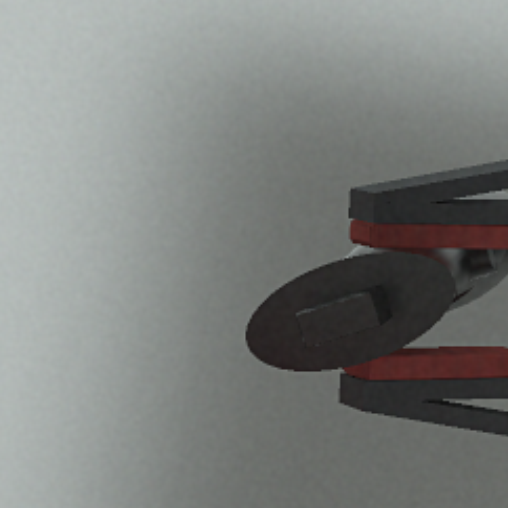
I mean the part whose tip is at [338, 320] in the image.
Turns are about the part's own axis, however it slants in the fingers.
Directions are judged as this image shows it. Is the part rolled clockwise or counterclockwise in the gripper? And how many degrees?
21° counterclockwise
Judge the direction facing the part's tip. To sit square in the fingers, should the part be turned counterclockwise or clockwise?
clockwise
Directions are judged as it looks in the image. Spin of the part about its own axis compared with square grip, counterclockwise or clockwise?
counterclockwise
